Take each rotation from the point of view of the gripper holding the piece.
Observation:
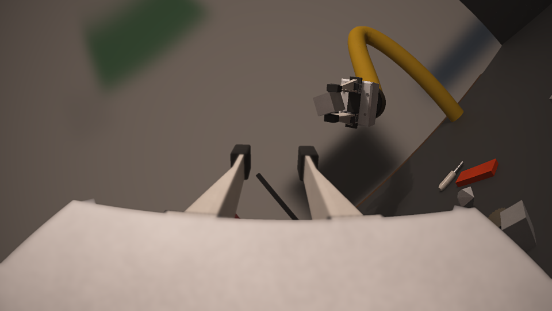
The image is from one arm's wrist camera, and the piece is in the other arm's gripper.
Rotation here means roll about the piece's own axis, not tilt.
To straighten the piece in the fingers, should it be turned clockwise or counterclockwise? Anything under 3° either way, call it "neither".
counterclockwise

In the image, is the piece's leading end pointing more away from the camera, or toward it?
toward

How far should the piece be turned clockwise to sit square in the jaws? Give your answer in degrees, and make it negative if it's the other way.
-23
